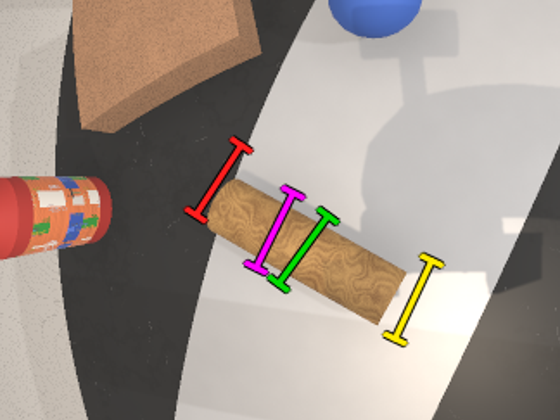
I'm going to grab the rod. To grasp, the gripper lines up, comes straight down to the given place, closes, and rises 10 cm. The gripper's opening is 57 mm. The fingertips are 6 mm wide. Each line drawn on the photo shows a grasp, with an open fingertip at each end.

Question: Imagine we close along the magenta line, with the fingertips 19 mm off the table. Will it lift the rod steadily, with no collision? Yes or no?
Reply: Yes
